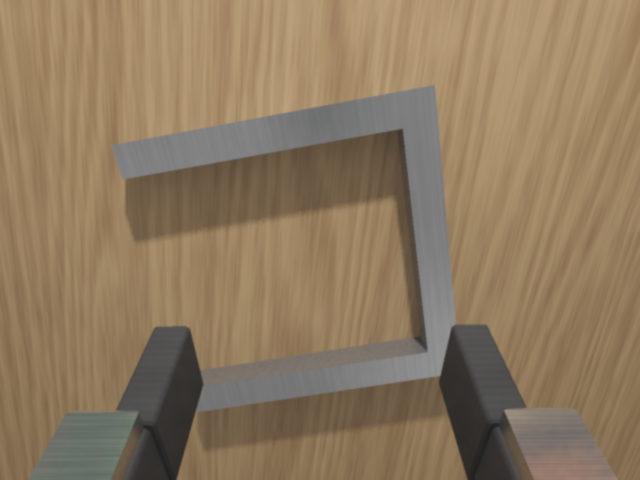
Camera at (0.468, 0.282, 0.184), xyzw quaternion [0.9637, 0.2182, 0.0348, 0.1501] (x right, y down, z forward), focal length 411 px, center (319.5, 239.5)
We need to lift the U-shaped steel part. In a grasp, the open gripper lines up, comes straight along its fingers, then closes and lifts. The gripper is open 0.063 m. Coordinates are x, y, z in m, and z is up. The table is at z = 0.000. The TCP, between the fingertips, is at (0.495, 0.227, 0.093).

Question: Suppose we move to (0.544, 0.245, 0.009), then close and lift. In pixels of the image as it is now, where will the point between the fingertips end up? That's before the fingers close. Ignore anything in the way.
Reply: (433, 260)

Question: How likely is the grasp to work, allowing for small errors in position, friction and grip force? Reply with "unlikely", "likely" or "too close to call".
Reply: too close to call
